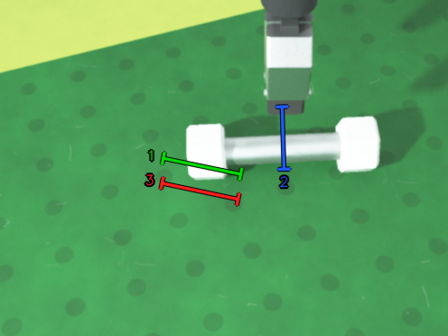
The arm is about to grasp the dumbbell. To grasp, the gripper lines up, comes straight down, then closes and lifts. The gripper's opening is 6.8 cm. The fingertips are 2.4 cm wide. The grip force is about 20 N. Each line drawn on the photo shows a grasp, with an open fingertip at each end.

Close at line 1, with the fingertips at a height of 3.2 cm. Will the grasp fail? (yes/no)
yes
